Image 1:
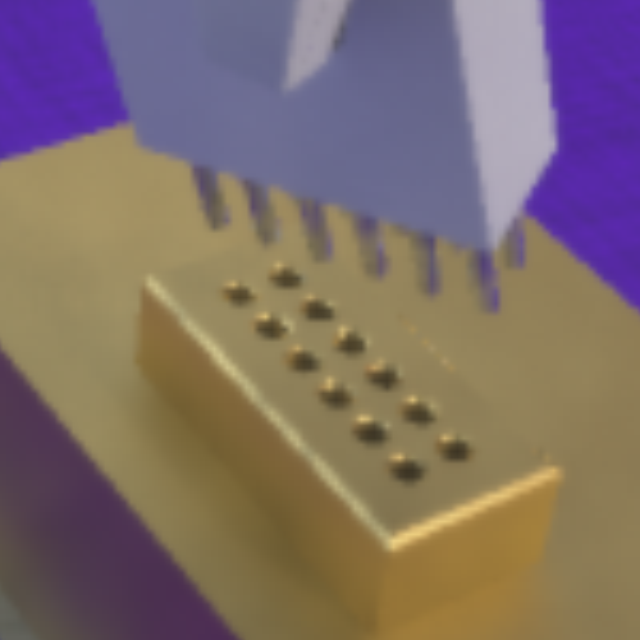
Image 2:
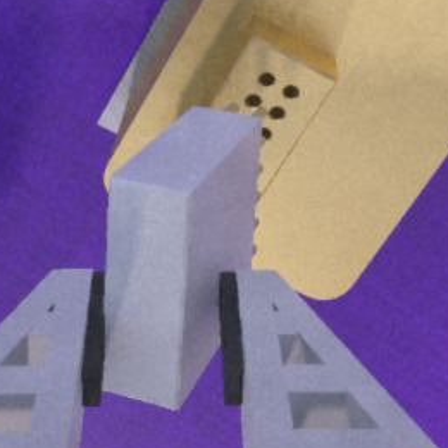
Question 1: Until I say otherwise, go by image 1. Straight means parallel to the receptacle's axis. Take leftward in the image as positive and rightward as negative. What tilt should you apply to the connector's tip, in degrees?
13°

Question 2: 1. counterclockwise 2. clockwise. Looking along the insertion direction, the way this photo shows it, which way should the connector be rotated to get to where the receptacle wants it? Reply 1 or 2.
2

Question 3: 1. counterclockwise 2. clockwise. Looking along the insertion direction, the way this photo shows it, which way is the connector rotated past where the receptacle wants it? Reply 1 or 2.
1

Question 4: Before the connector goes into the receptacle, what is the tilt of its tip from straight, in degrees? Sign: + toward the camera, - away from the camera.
-12°

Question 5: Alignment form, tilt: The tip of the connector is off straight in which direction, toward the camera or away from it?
The tip is off straight by 12° away from the camera.

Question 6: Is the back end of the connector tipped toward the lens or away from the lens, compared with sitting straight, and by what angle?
Toward the lens, 12°
